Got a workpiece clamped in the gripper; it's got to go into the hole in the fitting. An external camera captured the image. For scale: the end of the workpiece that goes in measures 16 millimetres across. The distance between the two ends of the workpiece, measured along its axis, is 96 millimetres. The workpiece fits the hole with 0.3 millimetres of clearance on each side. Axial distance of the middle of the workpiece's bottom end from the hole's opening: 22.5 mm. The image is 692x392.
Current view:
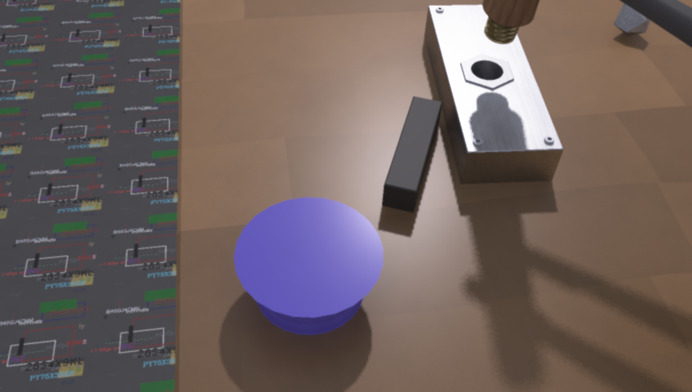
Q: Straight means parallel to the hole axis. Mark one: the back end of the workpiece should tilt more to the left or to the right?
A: left
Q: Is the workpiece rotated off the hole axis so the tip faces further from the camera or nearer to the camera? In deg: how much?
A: further, 4°
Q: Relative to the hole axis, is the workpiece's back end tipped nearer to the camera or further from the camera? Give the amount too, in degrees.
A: nearer, 4°
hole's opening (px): (487, 70)
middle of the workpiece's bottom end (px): (499, 34)
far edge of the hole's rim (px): (489, 60)
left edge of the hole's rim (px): (470, 67)
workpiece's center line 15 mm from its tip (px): (508, 9)
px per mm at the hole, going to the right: 2.0
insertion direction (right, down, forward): [-0.03, 0.66, 0.75]
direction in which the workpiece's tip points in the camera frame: [-0.11, 0.59, 0.80]
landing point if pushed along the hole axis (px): (490, 71)
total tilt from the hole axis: 7°
